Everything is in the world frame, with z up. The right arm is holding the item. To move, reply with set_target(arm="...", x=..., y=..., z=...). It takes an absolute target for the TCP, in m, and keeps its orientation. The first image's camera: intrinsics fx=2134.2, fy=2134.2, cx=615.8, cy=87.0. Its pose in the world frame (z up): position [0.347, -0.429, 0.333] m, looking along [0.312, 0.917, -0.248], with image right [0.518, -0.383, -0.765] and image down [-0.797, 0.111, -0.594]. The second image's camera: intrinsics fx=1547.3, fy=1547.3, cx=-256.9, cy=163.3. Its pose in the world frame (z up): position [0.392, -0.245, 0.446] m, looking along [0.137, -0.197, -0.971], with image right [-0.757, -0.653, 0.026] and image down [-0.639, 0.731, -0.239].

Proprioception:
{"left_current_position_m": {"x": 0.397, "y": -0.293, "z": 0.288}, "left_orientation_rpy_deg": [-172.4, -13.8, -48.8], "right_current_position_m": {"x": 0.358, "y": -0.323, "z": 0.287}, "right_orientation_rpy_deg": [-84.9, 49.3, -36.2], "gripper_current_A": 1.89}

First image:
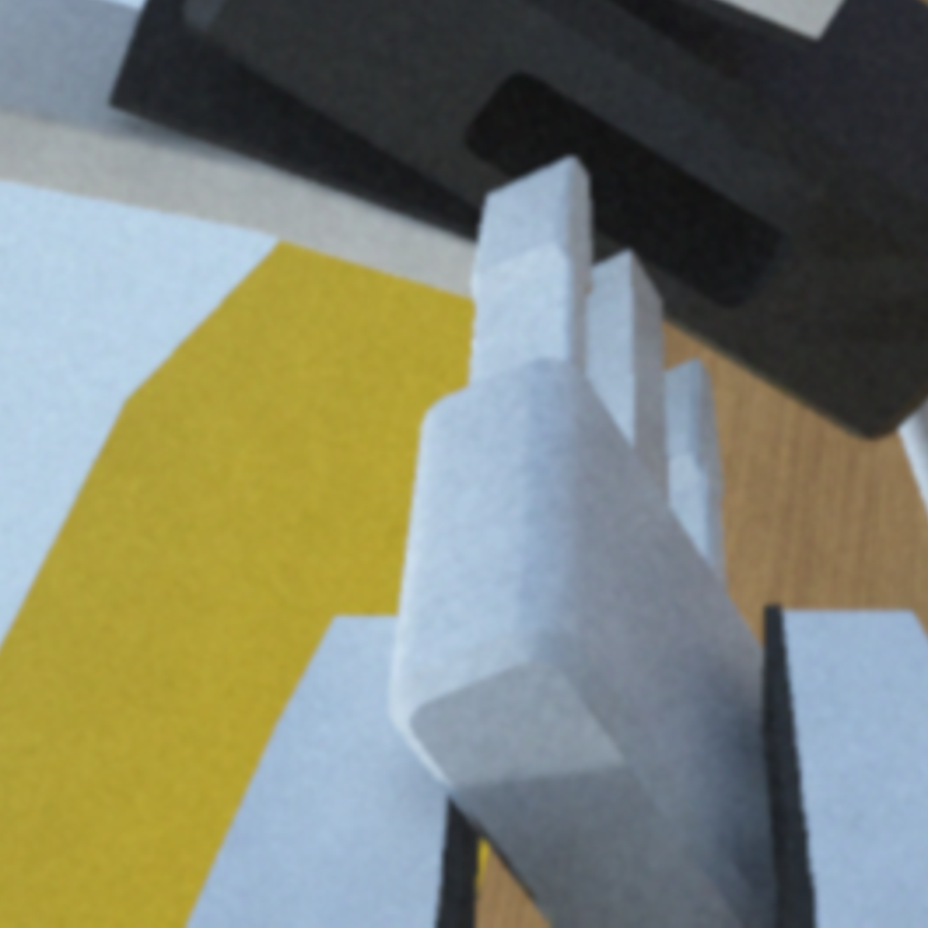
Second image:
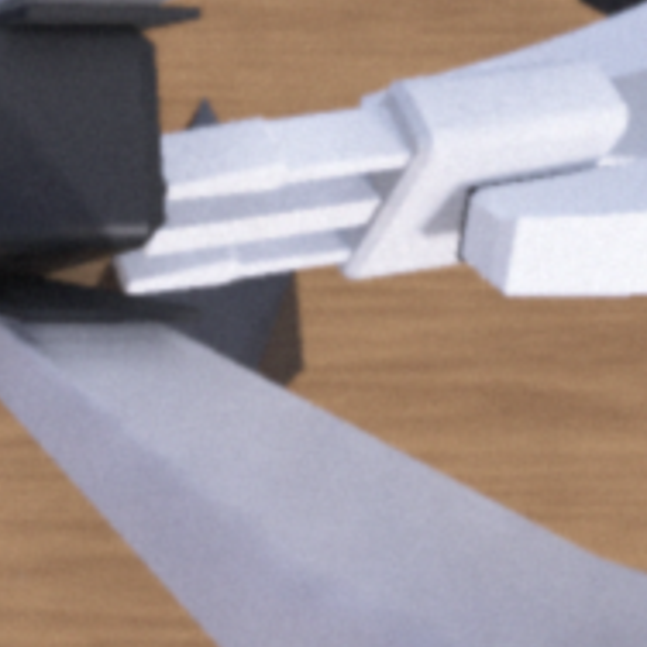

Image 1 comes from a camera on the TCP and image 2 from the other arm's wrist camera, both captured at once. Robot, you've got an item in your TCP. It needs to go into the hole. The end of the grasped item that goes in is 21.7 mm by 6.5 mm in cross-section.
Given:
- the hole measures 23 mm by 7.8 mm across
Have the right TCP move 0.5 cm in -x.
set_target(arm="right", x=0.353, y=-0.323, z=0.287)
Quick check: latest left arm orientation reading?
[-172.4, -13.8, -48.8]
